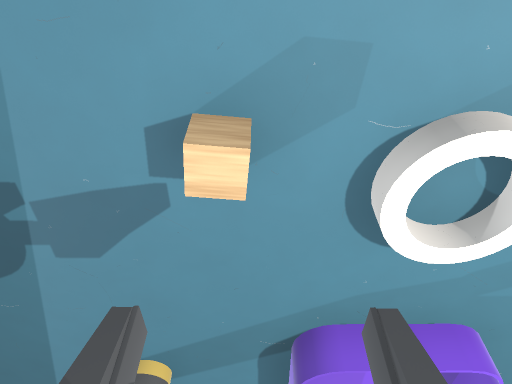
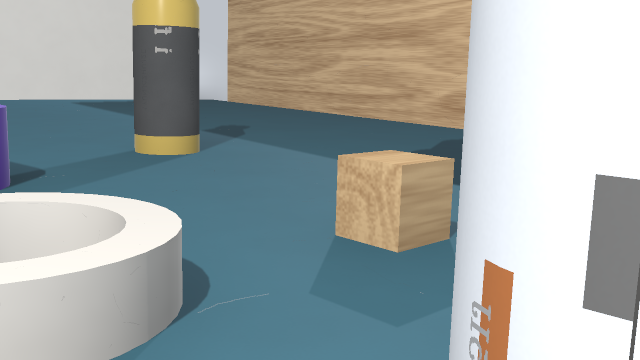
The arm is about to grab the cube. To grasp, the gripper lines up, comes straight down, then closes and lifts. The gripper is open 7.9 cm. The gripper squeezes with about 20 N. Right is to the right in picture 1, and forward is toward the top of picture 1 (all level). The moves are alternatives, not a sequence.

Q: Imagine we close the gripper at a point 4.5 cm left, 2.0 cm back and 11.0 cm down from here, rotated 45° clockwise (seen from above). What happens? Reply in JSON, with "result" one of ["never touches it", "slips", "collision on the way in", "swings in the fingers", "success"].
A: {"result": "slips"}

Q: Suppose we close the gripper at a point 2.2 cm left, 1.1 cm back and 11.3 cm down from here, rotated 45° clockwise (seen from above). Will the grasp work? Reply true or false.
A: true

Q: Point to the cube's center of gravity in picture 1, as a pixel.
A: (218, 156)
